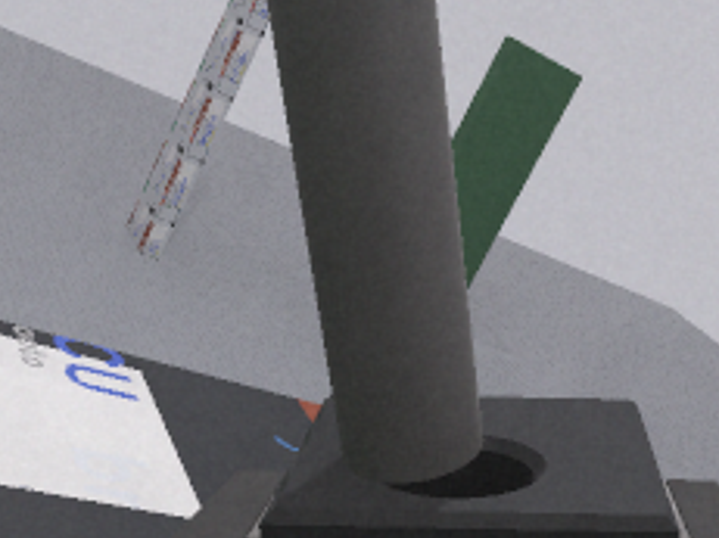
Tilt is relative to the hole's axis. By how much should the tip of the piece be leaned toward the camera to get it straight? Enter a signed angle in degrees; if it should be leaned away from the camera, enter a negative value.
9°
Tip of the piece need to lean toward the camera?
Yes
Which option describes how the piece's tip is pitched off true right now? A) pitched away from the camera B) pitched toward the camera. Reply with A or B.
A
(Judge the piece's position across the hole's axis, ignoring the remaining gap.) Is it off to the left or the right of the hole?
left
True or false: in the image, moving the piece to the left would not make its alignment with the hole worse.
False
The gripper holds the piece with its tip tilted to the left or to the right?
The tip is tilted to the right.
